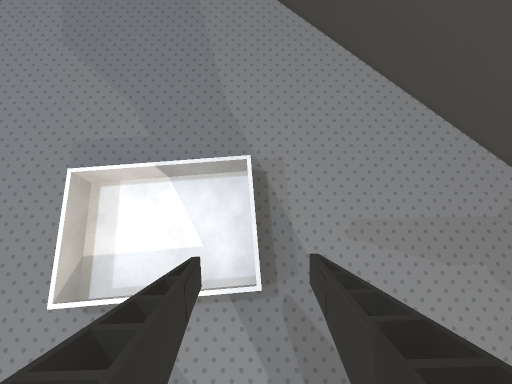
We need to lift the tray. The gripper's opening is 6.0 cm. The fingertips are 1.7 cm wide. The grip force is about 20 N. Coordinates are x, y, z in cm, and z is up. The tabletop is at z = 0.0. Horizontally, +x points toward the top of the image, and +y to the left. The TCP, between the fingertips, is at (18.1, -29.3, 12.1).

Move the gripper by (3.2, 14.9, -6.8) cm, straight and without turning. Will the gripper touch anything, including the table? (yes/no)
no

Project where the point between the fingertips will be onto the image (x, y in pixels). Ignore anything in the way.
(79, 230)

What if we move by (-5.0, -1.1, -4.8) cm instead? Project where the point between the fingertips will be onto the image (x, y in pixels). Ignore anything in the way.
(271, 346)

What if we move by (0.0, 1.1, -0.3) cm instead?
(235, 270)

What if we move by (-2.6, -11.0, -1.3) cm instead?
(448, 317)

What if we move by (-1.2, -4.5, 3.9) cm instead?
(369, 300)

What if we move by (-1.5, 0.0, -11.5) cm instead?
(255, 286)

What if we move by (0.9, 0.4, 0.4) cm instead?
(248, 252)
